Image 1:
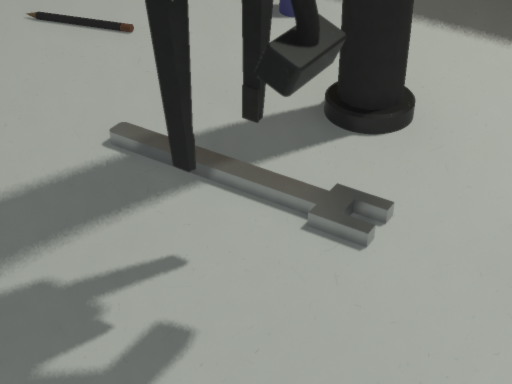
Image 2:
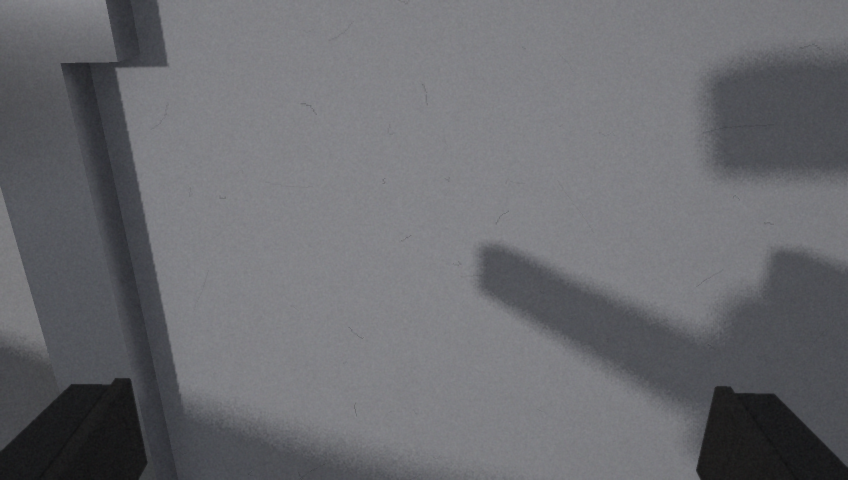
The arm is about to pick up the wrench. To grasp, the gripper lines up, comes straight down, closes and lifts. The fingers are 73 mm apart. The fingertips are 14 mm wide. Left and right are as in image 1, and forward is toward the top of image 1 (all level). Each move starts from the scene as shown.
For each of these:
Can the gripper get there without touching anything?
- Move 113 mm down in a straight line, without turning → No
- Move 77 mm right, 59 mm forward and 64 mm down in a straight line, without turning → Yes
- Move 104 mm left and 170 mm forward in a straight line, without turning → Yes
